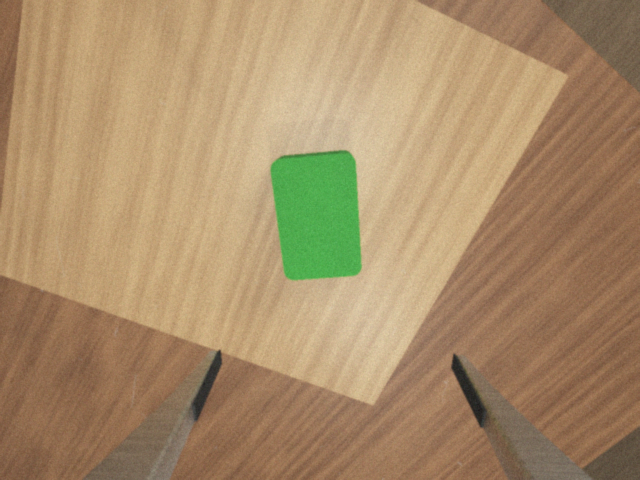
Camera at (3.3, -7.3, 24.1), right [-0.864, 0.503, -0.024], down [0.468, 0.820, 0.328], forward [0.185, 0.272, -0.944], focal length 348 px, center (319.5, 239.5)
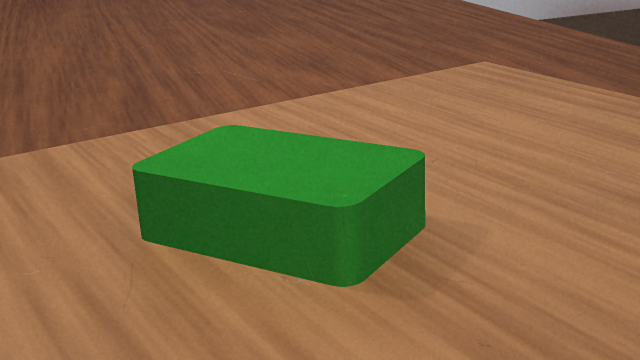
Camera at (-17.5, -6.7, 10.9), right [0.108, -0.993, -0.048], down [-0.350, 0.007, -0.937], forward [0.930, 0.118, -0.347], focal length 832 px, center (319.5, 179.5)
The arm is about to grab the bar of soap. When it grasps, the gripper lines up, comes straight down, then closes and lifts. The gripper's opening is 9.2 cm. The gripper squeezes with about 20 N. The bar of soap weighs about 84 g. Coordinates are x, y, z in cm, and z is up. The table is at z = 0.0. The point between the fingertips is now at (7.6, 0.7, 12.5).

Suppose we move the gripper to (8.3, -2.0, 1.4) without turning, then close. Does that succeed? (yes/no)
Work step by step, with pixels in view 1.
Open fingertips: (238, 228) and (372, 229)
Their height above the table: 1.4 cm
Way in: clear.
The fingers overlap it by 1.0 cm from their tips.
Width at the pads: 5.2 cm
Once gripped, the pads press on it head-on.
Weight: about 84 g
Center of mass: (318, 216), 0.9 cm horizontally from the middle of where it's gripped
The pads can hold that.
Answer: yes
